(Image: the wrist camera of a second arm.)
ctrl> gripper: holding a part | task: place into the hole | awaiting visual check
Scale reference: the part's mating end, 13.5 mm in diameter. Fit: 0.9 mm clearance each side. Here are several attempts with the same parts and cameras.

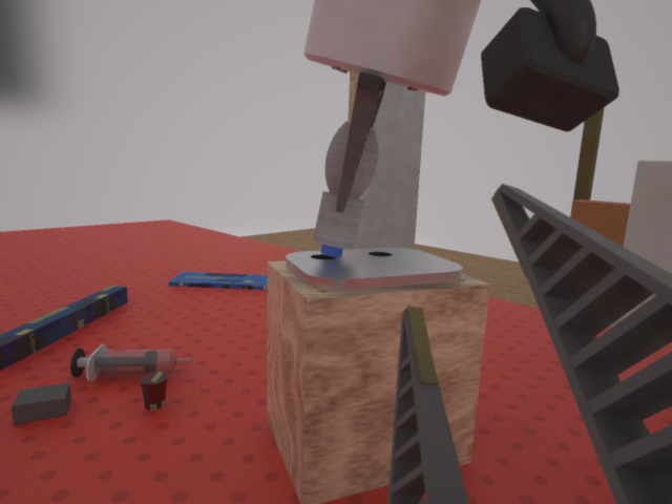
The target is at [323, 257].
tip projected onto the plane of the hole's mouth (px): [330, 257]

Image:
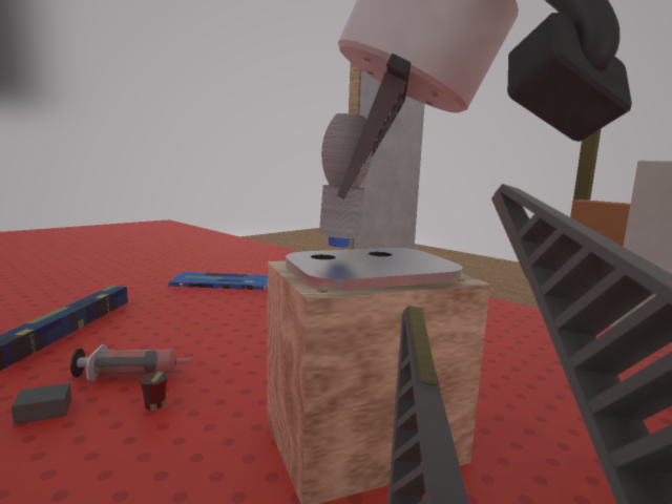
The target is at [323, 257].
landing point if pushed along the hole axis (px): [338, 255]

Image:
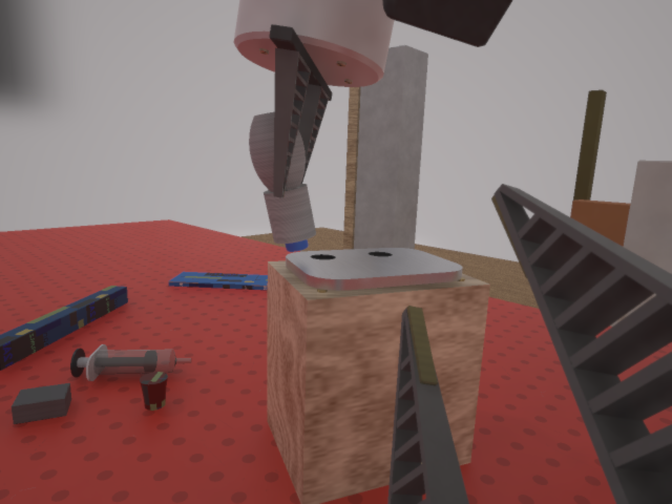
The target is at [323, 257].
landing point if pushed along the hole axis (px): [297, 257]

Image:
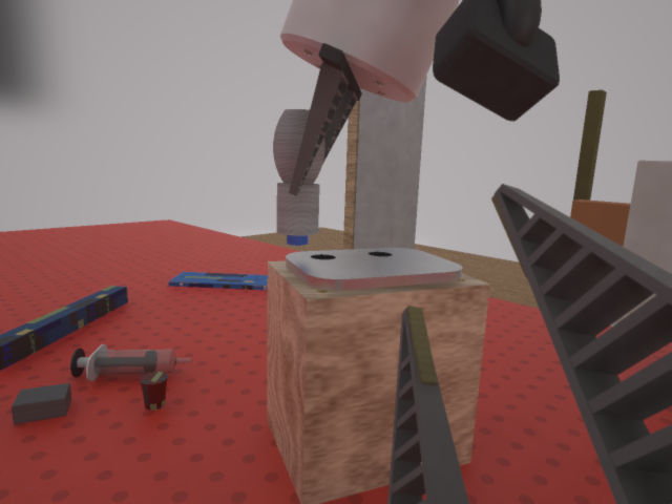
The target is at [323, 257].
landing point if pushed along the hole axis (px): [297, 255]

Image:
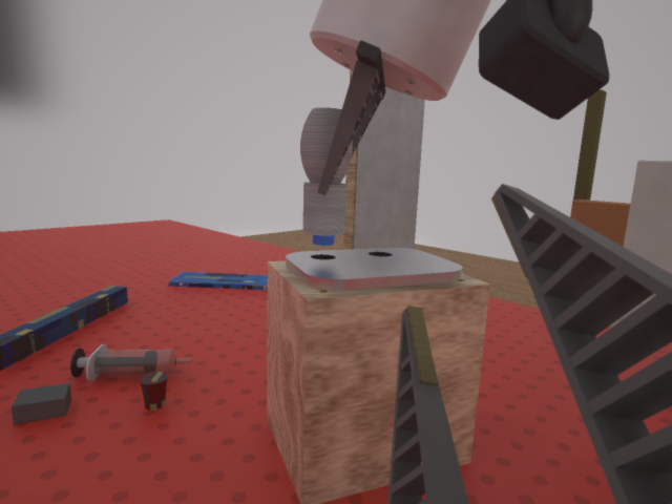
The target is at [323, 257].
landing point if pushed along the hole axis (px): [323, 257]

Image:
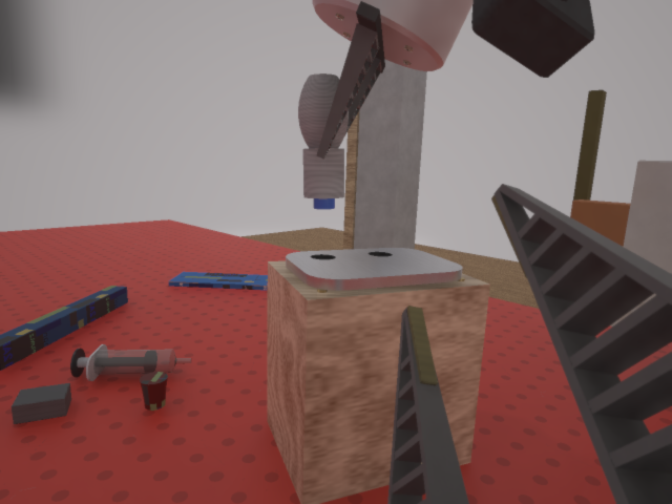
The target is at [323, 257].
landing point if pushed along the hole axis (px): [322, 252]

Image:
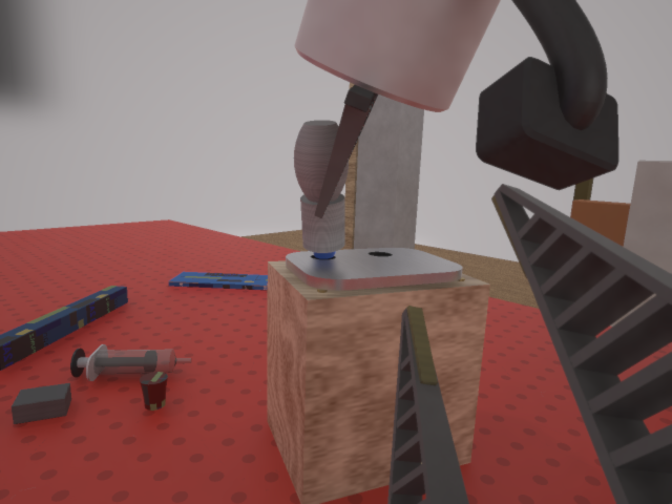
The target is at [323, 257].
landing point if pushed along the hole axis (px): [324, 257]

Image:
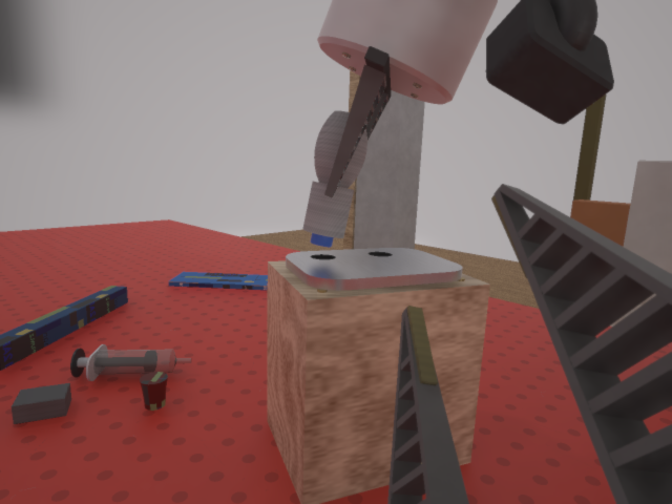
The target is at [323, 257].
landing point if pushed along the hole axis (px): [320, 256]
